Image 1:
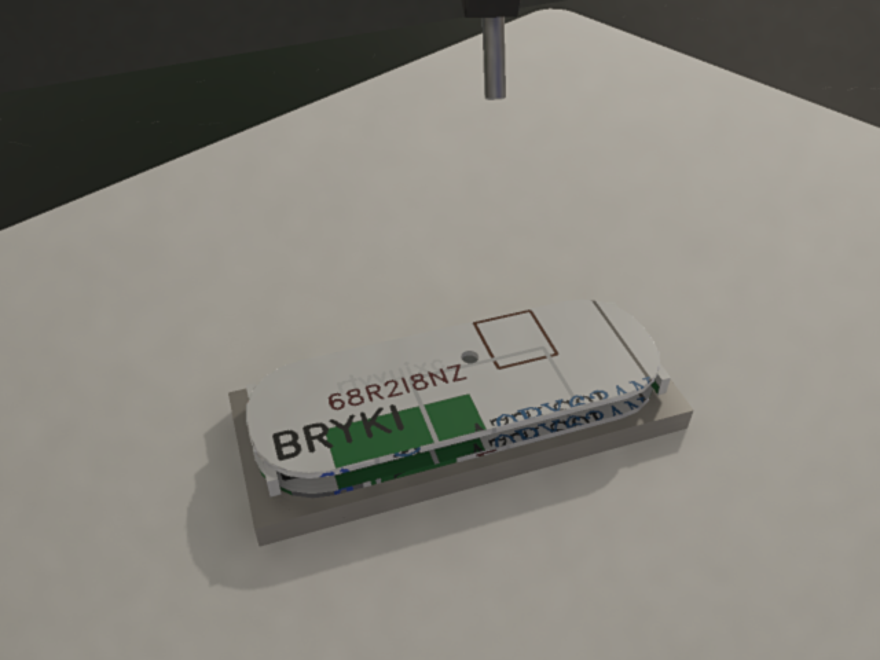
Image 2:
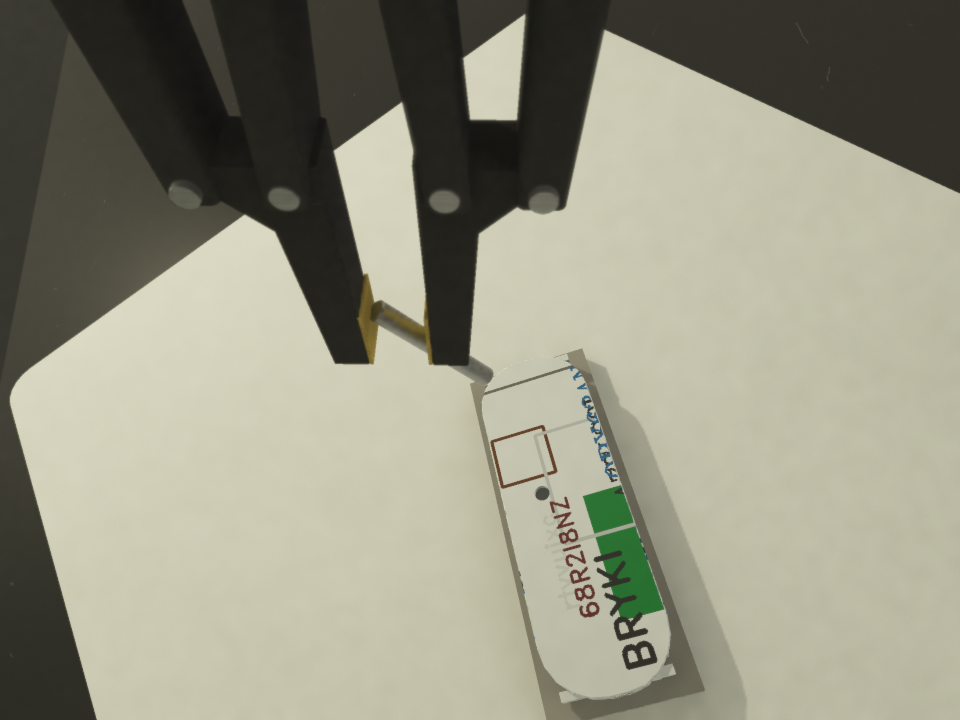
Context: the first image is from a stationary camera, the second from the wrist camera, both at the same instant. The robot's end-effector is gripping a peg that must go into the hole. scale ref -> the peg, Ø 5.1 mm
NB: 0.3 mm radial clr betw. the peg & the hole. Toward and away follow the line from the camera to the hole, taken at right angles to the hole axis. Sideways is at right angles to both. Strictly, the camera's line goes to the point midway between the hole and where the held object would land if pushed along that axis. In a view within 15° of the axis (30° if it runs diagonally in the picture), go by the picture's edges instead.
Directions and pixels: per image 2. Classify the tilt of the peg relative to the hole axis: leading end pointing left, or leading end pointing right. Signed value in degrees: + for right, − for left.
22

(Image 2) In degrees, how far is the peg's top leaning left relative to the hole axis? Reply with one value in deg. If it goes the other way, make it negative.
22

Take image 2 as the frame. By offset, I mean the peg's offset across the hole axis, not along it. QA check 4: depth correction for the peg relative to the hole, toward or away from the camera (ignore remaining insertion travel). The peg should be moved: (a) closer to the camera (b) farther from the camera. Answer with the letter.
a
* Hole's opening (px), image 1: (469, 357)
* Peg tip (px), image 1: (495, 99)
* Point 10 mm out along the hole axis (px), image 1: (471, 333)
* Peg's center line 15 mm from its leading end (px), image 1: (493, 31)
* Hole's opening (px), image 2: (542, 493)
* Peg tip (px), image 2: (486, 377)
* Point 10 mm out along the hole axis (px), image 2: (537, 484)
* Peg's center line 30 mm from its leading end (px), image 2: (405, 328)
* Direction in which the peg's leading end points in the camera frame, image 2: [0.62, 0.39, 0.68]
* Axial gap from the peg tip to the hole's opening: 86.8 mm
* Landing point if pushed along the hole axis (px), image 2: (542, 485)
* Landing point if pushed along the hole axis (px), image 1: (479, 356)

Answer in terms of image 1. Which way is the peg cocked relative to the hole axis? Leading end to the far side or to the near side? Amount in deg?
Near side, 24 degrees

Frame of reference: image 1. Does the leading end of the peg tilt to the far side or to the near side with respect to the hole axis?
Near side
